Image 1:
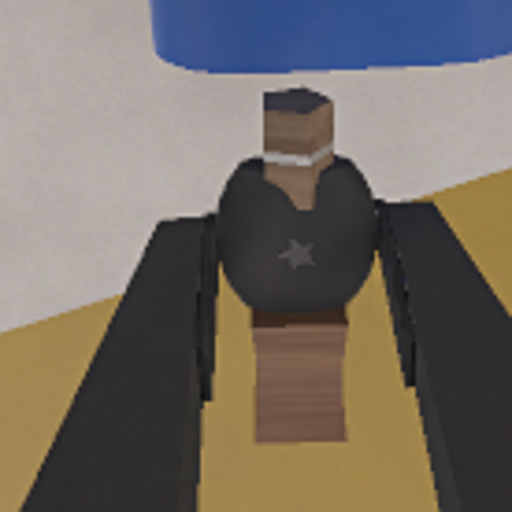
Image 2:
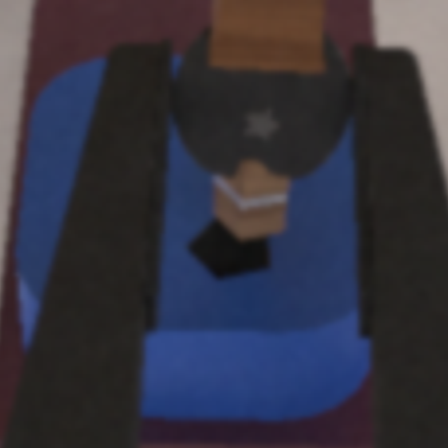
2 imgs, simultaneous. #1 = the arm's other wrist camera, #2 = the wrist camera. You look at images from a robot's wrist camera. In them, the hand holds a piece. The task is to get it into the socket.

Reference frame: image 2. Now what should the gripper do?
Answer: Swing the piece's tail end 3° closer to the camera, pivoting on its tip. Shift the piece 1.6 mm left and 1.0 mm farther from the camera. Then push it straight in.
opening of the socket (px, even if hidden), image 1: [310, 34]
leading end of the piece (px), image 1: [294, 100]
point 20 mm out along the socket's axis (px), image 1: [320, 253]
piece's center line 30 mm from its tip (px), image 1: [299, 398]
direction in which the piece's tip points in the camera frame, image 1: [-0.02, -0.86, -0.51]
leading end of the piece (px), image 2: [252, 215]
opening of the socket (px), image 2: [231, 247]
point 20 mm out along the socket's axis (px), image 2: [237, 77]
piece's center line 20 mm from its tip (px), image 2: [267, 28]
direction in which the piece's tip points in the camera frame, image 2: [-0.02, 0.77, 0.64]
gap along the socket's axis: 5.2 mm
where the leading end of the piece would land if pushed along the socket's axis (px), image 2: [250, 257]
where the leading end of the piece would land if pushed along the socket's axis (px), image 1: [291, 39]
